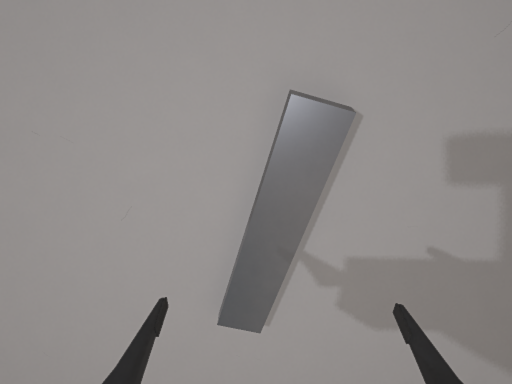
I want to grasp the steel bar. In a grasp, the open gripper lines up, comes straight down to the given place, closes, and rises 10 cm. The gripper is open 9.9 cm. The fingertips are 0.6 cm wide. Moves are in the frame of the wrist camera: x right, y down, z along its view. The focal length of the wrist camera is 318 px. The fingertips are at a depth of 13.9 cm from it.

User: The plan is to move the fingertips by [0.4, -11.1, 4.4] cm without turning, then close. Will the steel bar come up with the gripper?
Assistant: No.
